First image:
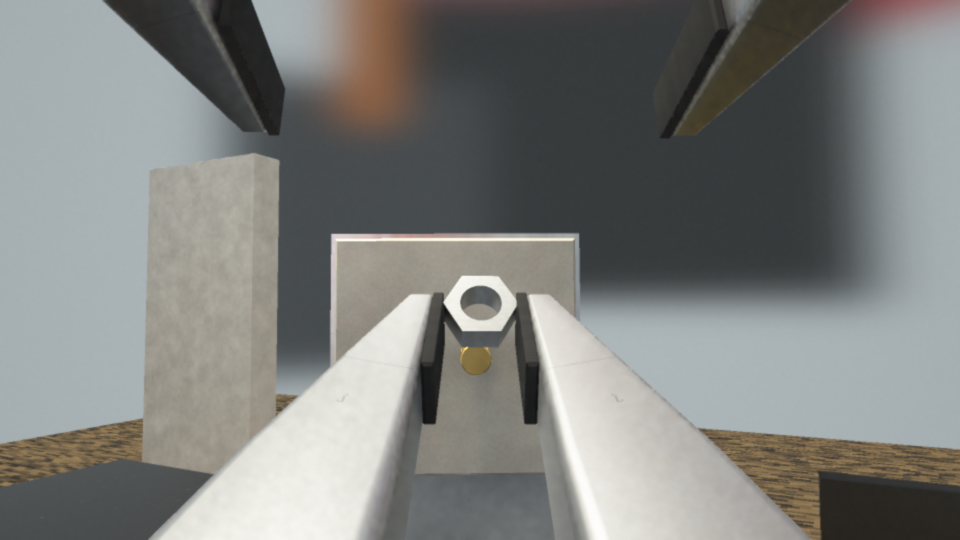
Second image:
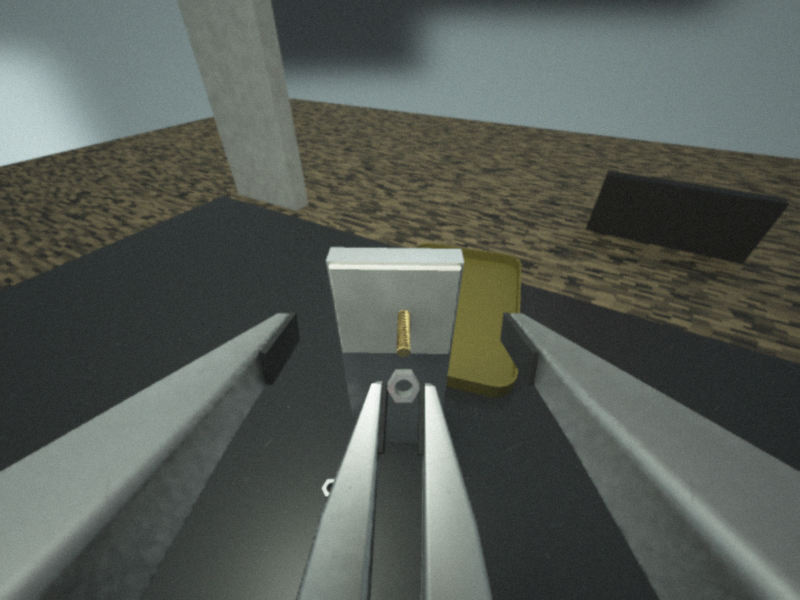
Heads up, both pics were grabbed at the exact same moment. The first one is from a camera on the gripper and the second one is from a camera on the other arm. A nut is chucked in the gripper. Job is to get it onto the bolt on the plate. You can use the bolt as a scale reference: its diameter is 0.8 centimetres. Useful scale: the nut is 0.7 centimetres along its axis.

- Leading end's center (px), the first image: (479, 320)
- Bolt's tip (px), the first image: (475, 359)
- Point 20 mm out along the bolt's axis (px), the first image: (477, 368)
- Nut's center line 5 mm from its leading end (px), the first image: (480, 307)
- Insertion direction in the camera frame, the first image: [-0.02, 0.06, 1.00]
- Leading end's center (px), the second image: (403, 382)
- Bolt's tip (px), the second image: (403, 352)
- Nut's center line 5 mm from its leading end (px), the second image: (403, 386)
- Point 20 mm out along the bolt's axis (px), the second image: (402, 383)
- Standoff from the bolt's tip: 27.3 mm
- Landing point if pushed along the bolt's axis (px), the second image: (404, 339)
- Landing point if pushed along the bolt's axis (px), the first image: (477, 317)
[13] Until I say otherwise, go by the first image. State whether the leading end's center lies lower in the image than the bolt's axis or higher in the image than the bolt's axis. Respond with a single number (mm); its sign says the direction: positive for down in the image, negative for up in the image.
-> -10.4
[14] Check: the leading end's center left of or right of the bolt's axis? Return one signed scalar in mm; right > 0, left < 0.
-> 0.3
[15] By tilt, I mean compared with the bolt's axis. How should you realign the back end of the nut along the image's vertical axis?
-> Tilt it down
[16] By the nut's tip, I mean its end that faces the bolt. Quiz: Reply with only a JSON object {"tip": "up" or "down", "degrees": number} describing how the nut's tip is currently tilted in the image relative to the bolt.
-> {"tip": "down", "degrees": 33}
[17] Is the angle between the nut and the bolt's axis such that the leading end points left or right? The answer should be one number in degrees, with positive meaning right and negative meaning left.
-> -2
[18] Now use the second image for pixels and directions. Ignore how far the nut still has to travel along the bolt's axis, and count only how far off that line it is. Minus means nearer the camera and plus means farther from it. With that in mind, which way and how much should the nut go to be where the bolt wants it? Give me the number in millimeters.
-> +10.4 mm
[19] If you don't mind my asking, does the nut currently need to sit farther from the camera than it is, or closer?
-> farther
